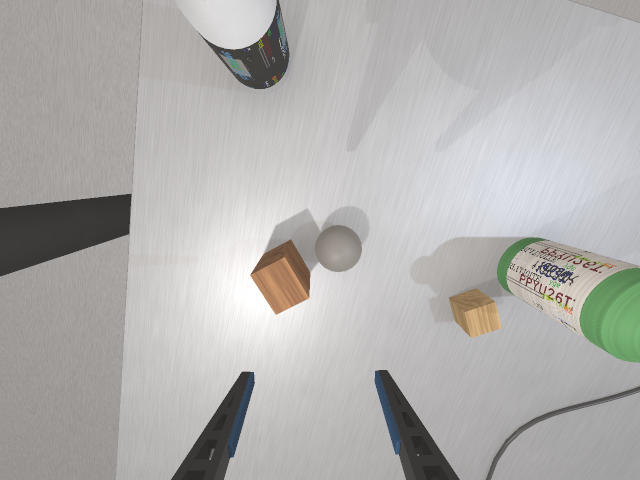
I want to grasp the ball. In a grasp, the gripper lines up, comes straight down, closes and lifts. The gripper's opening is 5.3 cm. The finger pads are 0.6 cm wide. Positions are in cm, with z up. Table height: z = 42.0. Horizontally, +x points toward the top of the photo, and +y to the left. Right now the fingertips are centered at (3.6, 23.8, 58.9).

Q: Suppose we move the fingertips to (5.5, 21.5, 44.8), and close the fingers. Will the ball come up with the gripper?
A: Yes

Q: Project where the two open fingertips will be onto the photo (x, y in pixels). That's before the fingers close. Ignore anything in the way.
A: (310, 247) and (366, 247)

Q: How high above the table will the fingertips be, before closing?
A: 2.8 cm
